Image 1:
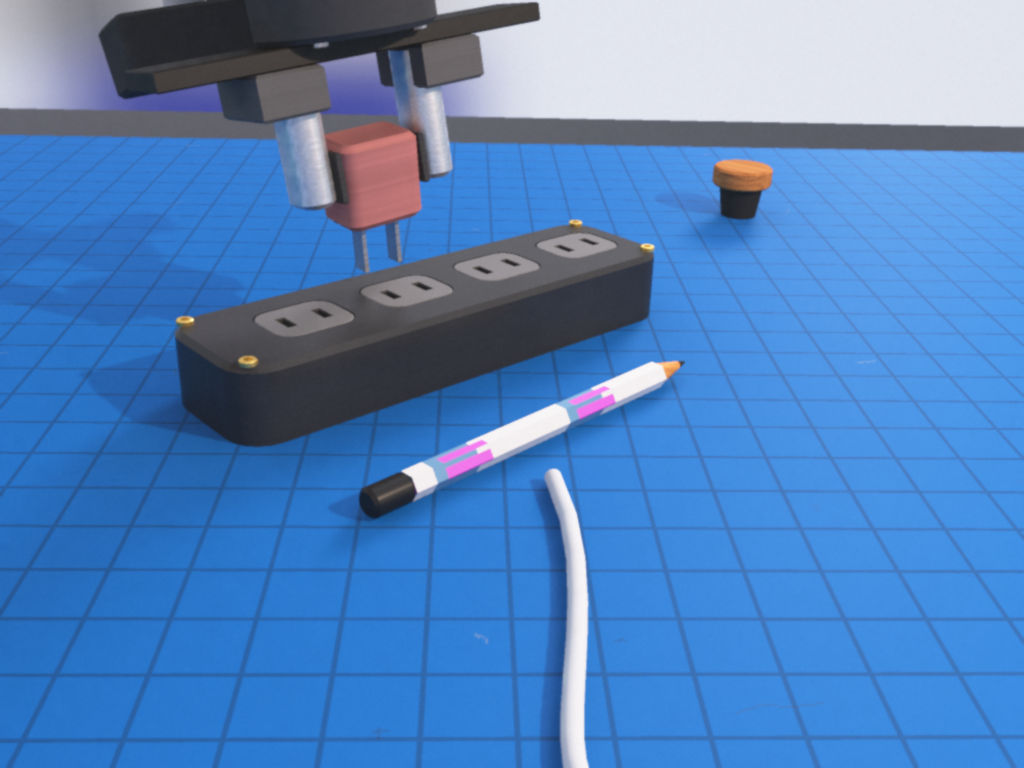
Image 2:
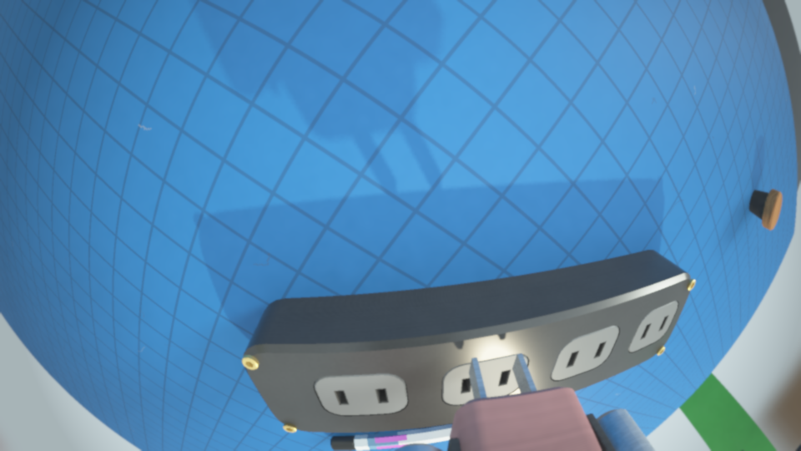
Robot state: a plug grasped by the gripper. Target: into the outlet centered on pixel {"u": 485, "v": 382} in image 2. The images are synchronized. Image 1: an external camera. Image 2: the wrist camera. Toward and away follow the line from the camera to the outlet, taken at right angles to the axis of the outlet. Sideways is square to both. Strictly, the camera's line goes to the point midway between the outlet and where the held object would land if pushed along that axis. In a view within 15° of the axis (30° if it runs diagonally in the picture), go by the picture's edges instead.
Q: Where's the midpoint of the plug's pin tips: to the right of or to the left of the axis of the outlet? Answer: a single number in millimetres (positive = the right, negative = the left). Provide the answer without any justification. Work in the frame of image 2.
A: 4.7

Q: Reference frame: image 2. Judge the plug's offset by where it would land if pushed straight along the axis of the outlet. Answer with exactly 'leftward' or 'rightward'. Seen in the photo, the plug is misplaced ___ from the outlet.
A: rightward
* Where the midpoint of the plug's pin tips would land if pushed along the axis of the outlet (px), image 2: (490, 351)
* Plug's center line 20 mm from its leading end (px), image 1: (373, 208)
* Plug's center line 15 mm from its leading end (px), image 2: (508, 406)
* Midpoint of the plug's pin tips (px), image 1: (379, 265)
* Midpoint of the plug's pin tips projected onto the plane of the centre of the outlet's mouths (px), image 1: (379, 278)
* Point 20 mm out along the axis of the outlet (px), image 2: (504, 434)

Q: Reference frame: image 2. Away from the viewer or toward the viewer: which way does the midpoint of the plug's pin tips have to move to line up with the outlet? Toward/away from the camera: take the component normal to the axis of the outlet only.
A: Away

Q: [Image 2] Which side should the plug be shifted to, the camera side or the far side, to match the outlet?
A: The far side, 14.1 mm.
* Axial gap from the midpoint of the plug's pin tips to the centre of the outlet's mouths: 4.5 mm
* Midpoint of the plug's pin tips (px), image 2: (495, 362)
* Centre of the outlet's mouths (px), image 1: (406, 290)

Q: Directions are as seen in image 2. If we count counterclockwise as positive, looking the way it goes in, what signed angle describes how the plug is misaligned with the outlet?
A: -4°

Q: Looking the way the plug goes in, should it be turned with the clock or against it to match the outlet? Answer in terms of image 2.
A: Against it

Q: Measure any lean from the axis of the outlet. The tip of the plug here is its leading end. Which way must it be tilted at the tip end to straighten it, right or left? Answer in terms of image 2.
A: left

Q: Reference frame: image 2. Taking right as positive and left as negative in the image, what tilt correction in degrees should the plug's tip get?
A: -5°
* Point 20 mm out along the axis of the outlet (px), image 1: (405, 231)
